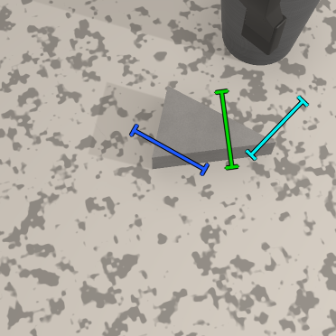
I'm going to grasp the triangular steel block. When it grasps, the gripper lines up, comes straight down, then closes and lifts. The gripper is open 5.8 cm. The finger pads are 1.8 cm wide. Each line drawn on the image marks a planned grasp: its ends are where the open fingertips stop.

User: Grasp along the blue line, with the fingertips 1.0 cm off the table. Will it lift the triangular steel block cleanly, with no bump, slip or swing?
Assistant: No
